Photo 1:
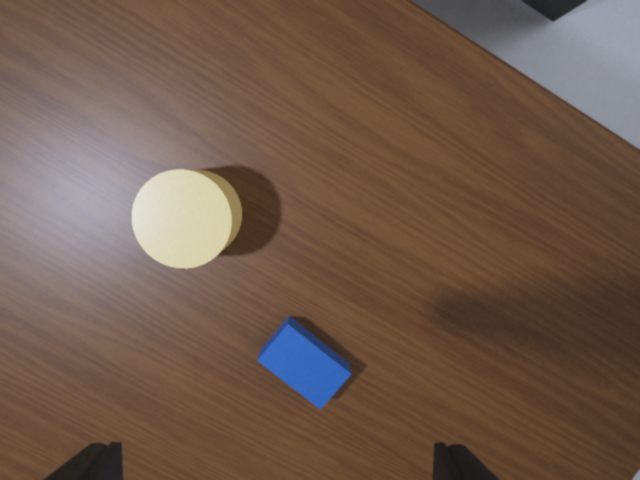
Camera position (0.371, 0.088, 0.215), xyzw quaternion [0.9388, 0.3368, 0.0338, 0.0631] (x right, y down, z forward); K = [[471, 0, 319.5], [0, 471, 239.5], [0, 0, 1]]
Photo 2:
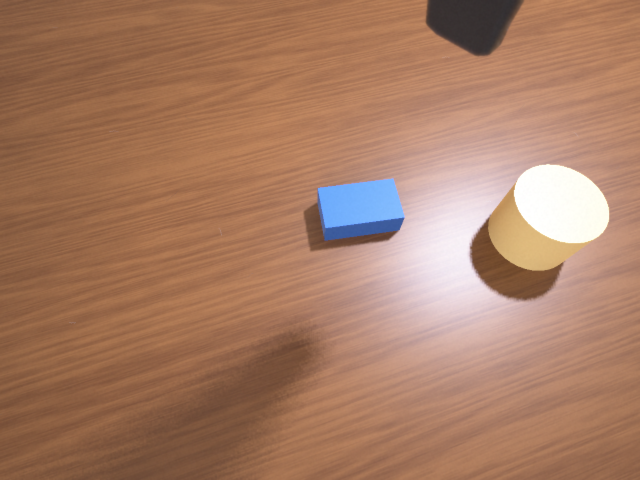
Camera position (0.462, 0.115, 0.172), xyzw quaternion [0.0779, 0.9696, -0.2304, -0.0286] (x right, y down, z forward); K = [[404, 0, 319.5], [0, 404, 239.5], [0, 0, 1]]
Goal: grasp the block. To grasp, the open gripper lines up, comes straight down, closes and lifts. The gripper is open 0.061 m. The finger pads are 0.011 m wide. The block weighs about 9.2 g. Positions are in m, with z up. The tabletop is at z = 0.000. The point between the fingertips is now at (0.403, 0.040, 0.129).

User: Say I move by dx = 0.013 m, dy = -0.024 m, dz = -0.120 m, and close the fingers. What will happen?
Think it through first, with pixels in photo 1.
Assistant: Open fingertips: (218, 358) and (352, 359)
Their height above the table: 0.009 m
Way in: clear.
The fingers overlap it by 0.004 m from their tips.
Width at the pads: 0.032 m
Once gripped, the pads press on it about 10° from head-on.
Weight: about 9.2 g
Center of mass: (304, 361), 0.003 m horizontally from the middle of where it's gripped
The pads can hold that.
Answer: It's held firmly, and lifts cleanly.

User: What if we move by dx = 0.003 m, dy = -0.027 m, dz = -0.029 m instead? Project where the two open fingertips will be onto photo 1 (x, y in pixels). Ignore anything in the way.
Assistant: (114, 479) and (345, 479)

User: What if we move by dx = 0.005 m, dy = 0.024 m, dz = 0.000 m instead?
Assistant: (217, 392) and (530, 393)

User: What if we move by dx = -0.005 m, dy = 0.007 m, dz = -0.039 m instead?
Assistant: (180, 350) and (400, 352)

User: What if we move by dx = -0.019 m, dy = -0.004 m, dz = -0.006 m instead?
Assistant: (50, 409) and (345, 410)

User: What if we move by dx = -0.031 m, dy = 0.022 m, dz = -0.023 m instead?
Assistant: (111, 261) and (371, 264)

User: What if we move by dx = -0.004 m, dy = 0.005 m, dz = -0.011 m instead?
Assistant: (142, 407) and (421, 408)
